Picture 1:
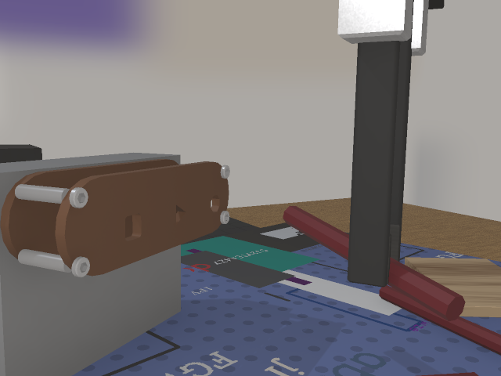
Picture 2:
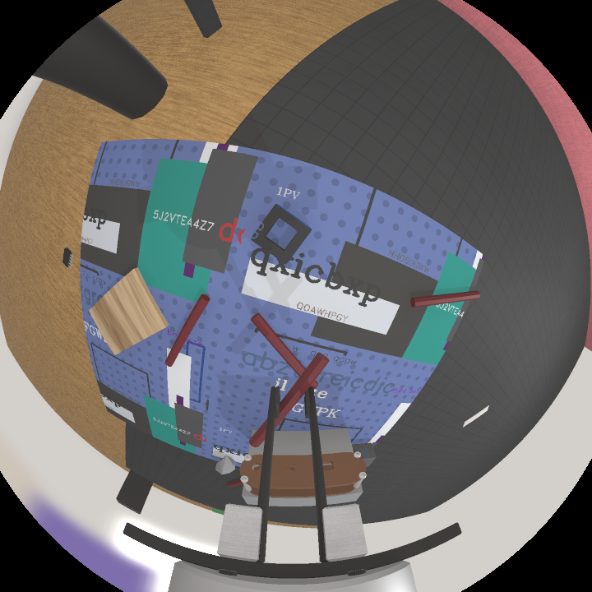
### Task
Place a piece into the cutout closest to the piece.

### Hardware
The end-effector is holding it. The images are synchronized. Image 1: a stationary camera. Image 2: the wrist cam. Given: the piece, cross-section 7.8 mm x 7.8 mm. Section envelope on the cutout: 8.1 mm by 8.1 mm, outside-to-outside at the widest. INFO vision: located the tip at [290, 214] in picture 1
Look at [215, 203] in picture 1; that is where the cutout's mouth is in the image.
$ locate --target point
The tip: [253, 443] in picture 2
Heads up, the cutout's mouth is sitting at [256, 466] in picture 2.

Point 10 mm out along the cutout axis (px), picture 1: [234, 205]
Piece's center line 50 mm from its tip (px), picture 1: [372, 261]
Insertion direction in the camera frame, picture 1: [-0.89, -0.07, 0.44]
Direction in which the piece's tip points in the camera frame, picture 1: [-0.49, -0.29, 0.82]
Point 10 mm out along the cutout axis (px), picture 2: [254, 461]
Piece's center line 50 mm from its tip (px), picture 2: [291, 399]
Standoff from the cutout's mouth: 3.90 cm
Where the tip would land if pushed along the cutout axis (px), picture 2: [259, 465]
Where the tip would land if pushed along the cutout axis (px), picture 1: [212, 206]
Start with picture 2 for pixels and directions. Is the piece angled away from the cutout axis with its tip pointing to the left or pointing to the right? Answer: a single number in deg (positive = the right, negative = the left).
-34
